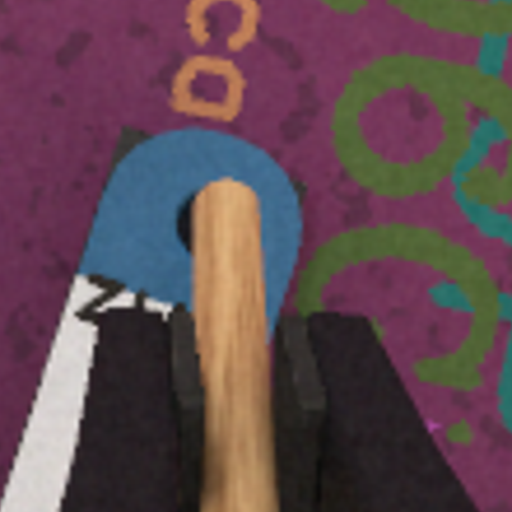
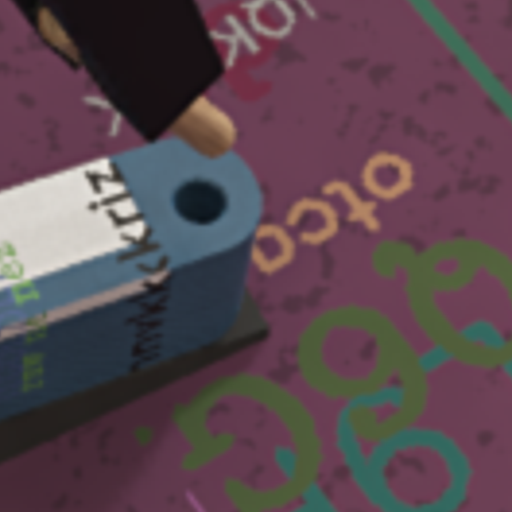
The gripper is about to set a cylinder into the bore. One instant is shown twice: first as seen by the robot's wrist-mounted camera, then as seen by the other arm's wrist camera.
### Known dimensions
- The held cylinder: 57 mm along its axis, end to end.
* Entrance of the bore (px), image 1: (214, 225)
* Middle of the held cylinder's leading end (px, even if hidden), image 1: (226, 205)
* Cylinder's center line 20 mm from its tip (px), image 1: (229, 307)
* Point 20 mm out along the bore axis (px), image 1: (227, 208)
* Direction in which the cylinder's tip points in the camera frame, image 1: [0.08, -0.49, 0.87]
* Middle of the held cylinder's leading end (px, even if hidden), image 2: (215, 137)
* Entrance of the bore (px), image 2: (200, 200)
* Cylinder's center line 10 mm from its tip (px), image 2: (192, 119)
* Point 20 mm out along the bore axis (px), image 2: (214, 119)
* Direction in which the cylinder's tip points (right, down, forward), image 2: [0.30, 0.07, 0.95]
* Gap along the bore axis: 15.2 mm
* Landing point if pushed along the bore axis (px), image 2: (204, 198)
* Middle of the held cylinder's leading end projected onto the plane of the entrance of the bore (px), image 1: (216, 218)

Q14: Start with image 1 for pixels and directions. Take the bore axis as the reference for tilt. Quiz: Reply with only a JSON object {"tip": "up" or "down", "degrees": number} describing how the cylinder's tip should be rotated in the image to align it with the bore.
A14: {"tip": "down", "degrees": 34}

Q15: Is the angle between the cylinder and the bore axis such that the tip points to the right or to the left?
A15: Right

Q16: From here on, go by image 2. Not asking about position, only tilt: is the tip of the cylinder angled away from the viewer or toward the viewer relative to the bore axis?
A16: Away

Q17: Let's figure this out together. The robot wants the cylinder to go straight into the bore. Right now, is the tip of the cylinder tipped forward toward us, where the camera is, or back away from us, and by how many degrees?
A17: Back away from us, 26 degrees.
